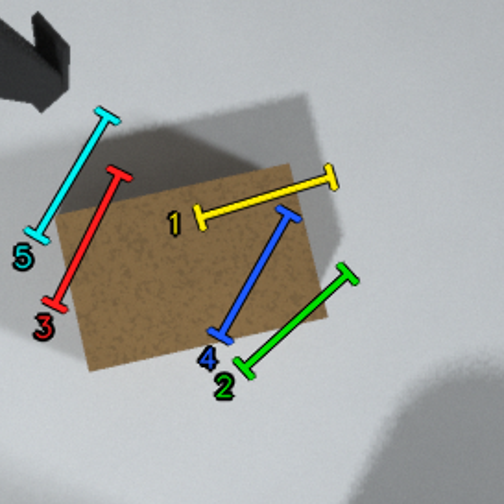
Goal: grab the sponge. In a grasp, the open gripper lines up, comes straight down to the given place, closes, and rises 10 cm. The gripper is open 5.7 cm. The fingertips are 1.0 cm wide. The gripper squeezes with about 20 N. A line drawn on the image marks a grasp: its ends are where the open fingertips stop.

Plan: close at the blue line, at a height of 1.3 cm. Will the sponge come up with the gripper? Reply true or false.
false
